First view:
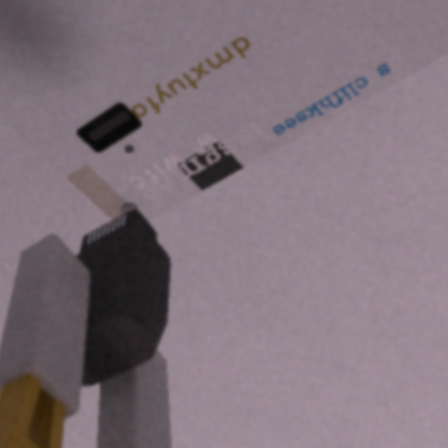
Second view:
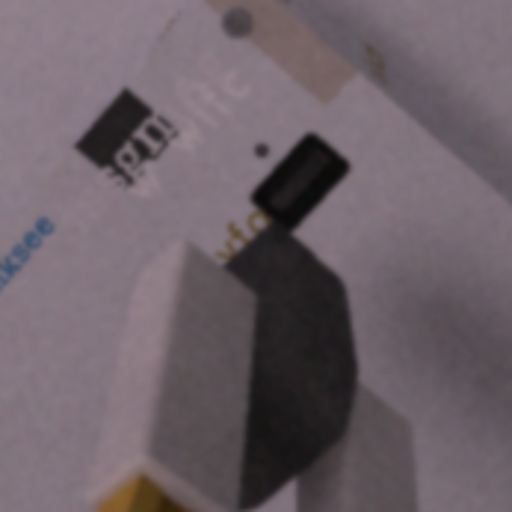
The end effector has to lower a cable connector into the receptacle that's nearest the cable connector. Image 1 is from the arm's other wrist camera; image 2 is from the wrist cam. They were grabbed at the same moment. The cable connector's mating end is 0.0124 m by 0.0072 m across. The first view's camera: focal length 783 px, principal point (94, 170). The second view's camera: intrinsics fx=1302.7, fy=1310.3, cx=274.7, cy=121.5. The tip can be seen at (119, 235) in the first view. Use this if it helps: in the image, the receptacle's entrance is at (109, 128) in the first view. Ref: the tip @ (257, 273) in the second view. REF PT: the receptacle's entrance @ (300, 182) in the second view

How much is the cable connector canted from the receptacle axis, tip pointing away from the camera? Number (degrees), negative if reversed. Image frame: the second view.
-7
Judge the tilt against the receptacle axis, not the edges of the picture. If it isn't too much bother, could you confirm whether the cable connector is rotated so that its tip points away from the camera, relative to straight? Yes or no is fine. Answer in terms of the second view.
No
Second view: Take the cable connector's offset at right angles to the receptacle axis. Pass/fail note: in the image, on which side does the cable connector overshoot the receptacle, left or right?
Left
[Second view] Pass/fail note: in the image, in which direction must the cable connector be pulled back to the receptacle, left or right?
Right
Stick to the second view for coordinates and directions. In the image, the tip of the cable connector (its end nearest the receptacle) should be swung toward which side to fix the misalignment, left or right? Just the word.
right
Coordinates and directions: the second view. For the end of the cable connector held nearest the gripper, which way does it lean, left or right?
right
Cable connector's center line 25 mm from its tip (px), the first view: (104, 331)
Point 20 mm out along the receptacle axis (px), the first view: (102, 190)
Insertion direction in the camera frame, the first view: [0.08, -0.63, 0.77]
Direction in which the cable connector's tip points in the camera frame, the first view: [0.12, -0.51, 0.85]
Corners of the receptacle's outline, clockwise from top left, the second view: (310, 128), (355, 166), (289, 236), (245, 198)
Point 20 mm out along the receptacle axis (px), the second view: (296, 236)
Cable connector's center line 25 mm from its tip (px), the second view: (261, 411)
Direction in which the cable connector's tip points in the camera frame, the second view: [-0.02, -0.40, 0.92]
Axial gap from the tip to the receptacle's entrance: 31.5 mm
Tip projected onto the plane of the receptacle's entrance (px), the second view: (270, 182)
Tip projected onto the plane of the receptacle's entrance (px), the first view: (127, 131)
